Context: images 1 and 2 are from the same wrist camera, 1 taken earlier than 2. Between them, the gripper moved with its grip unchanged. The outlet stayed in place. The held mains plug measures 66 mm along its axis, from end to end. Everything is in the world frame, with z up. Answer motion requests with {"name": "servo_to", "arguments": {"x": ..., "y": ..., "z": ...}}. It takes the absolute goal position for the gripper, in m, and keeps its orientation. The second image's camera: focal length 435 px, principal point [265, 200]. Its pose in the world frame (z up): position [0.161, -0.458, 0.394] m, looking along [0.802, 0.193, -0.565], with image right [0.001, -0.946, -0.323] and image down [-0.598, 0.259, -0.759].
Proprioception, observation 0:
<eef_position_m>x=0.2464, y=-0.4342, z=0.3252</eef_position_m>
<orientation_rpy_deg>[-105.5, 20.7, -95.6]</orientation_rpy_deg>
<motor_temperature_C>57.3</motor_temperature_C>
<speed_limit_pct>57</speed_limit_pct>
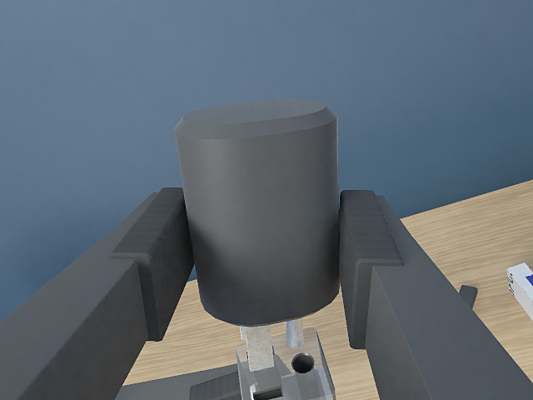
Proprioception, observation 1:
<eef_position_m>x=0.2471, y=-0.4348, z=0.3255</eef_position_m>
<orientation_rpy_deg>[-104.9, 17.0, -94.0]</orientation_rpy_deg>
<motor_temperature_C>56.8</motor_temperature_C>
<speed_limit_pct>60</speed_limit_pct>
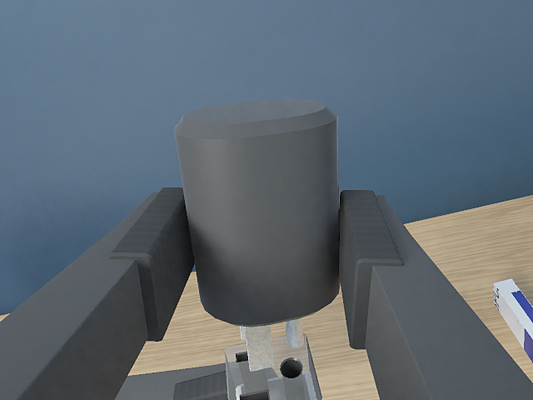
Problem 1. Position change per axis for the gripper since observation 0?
x=0.0007, y=-0.0006, z=0.0003

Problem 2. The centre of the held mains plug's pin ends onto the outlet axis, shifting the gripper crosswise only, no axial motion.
{"name": "servo_to", "arguments": {"x": 0.2424, "y": -0.4331, "z": 0.3259}}

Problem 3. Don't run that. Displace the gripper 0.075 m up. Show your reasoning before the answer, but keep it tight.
Now at x=0.2471, y=-0.4348, z=0.3255
Move by x=0.0000, y=0.0000, z=0.0750
x: 0.2471 + 0.0000 = 0.2471
y: -0.4348 + 0.0000 = -0.4348
z: 0.3255 + 0.0750 = 0.4005
Answer: {"name": "servo_to", "arguments": {"x": 0.2471, "y": -0.4348, "z": 0.4005}}
